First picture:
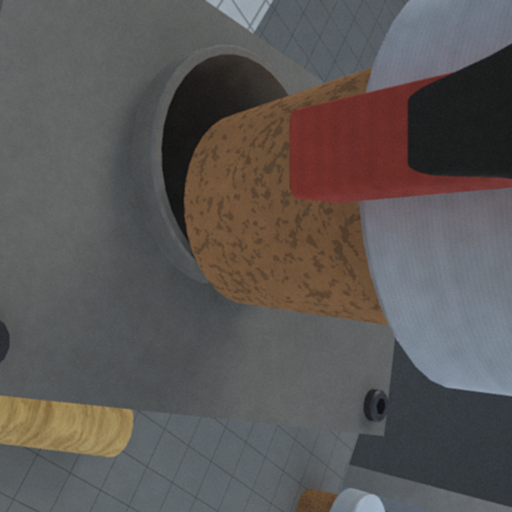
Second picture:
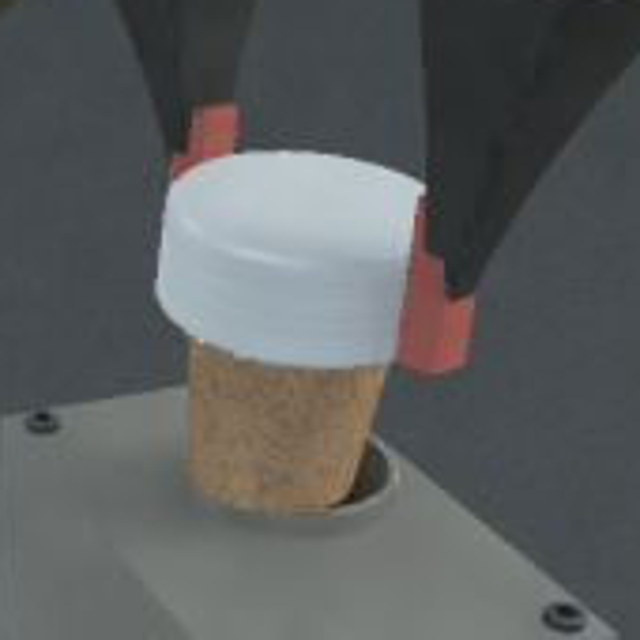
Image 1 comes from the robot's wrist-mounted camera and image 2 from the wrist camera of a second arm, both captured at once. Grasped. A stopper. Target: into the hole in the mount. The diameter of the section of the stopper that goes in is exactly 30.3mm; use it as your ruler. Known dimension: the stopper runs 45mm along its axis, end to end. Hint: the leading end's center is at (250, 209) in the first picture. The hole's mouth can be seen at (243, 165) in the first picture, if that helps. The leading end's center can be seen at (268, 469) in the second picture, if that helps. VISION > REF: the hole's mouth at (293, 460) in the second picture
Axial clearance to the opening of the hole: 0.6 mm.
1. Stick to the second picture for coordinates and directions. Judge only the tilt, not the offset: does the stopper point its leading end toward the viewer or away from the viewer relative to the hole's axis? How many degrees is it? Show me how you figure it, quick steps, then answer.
Leading end at (268, 469)
30 mm back along its center line: (297, 297)
If it were straight, that would be at (292, 295)
The difference has a component of 1.8 px toward the viewer
At about 2.7 px/mm, that's 1.8 / 2.7 = 0.7 mm
Its rear end leans asin(0.7 / 30) = 1° that way, so its leading end points away from the viewer
Final answer: 1 degree away
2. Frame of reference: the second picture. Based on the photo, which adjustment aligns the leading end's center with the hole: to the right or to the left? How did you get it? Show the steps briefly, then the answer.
Leading end at (268, 469), hole at (293, 460)
Gap along the axis ≈ 0.6 mm
Pushed straight in, it lands at (268, 472)
Its miss has a component of 23.4 px to the left
Scale that way ≈ 6.27 px/mm
Offset = 23.4 / 6.27 = 3.7 mm
Final answer: right
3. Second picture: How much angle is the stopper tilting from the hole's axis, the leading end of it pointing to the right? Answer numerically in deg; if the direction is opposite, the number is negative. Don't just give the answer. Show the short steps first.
Leading end at (268, 469)
30 mm back along its center line: (297, 297)
If it were straight, that would be at (292, 295)
The difference has a component of 5.7 px to the right
At about 6.73 px/mm, that's 5.7 / 6.73 = 0.8 mm
Its rear end leans asin(0.8 / 30) = 2° that way, so its leading end points to the left
Final answer: -2
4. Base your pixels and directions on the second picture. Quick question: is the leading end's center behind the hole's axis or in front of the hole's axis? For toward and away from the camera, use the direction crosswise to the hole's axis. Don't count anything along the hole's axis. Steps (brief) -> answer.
The second picture: leading end at (268, 469), hole at (293, 460)
The first picture: leading end at (250, 209), hole at (243, 165)
Let g be the gap along the axis, d the offset away from the second picture's camera, and s the offset to the right in the second picture
s ≈ -3.7 mm
In the second picture it looks -1.9 mm out along the axis: 0.88 g + 0.48 d = -1.9
In the first picture it looks 6.3 mm across the axis (down is positive): -0.85 d - 0.52 s = 6.3
Solving: g = 0.6 mm, d = -5.1 mm
Final answer: in front
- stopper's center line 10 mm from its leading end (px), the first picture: (310, 204)
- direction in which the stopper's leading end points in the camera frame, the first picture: [-0.68, 0.01, 0.74]
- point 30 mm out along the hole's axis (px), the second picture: (318, 288)
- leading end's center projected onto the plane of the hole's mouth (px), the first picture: (247, 210)
